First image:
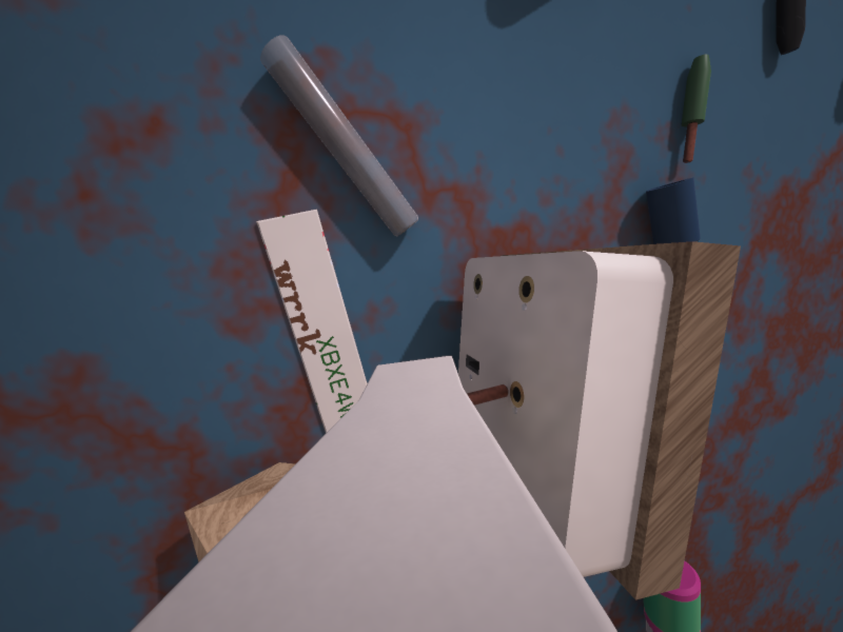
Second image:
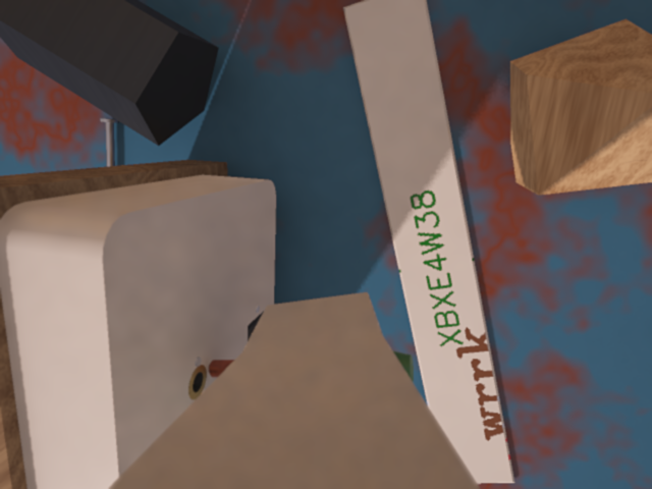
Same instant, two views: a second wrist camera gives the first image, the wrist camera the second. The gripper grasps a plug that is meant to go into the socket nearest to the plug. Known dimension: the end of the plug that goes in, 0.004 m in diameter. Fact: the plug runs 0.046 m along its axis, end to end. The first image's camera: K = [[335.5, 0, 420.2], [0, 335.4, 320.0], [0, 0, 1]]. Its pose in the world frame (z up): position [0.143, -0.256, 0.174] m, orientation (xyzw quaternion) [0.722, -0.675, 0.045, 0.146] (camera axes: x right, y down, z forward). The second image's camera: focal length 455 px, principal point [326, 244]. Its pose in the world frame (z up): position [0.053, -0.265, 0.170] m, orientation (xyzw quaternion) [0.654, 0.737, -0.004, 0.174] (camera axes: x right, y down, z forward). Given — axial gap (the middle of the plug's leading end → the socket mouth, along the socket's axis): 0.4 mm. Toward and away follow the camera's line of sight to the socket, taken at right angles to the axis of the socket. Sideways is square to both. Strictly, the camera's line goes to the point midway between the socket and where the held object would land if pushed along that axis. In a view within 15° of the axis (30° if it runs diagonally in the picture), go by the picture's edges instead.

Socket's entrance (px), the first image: [516, 394]
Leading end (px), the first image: [506, 390]
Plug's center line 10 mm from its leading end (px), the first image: [477, 397]
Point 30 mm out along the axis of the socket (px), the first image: [419, 400]
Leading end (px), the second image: [211, 368]
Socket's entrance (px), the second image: [197, 382]
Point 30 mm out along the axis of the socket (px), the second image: [327, 408]
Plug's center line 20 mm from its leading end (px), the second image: [291, 368]
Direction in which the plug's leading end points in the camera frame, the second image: [-0.95, 0.08, 0.29]
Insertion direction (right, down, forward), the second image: [-0.96, -0.11, 0.24]
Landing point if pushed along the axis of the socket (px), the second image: [209, 368]
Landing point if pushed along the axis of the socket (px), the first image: [507, 390]
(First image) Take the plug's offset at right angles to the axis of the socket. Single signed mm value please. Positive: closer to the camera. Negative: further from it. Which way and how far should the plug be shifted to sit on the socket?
5.2
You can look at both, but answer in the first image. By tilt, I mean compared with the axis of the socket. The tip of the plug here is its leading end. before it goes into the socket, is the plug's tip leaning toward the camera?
yes
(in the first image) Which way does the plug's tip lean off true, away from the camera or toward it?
Toward
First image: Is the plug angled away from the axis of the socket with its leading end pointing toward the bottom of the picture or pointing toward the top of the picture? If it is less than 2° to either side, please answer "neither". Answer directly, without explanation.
Up
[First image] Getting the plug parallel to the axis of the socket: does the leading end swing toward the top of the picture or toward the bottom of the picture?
Down
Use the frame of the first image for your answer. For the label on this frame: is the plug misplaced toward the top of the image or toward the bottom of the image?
Top
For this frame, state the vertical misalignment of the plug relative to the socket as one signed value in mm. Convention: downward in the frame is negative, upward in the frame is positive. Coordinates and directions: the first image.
+1.5 mm
